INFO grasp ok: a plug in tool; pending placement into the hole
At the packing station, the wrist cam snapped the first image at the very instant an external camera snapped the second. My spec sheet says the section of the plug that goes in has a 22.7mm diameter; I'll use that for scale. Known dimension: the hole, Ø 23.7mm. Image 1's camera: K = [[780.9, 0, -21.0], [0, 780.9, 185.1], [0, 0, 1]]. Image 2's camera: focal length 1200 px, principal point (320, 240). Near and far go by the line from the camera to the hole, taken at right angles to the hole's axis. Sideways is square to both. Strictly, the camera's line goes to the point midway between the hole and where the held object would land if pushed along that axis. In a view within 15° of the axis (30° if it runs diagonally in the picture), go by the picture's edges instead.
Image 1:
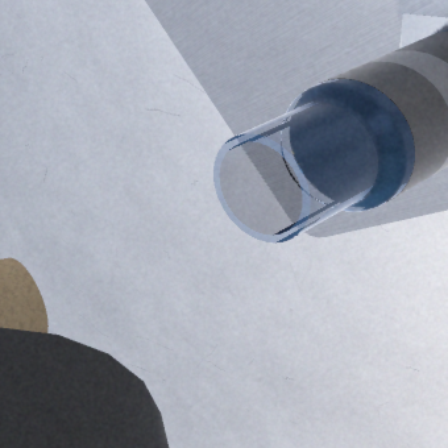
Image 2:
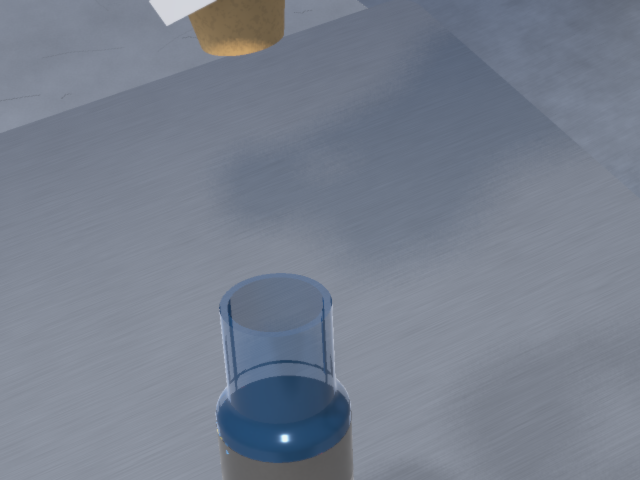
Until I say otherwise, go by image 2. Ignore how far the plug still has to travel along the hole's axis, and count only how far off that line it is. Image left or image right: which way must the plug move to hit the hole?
Image right

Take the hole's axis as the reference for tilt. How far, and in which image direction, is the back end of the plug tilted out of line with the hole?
5.8° to the left
